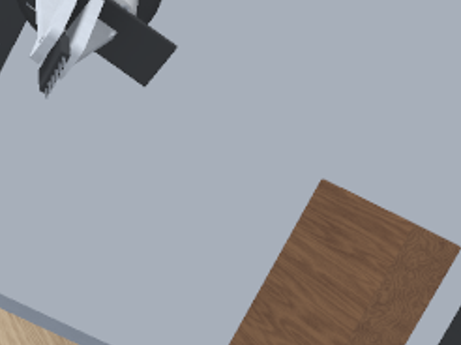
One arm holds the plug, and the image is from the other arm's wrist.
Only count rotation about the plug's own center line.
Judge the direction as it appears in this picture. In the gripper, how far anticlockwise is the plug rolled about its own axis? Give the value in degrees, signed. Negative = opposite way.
+8
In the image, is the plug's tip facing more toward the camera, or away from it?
toward
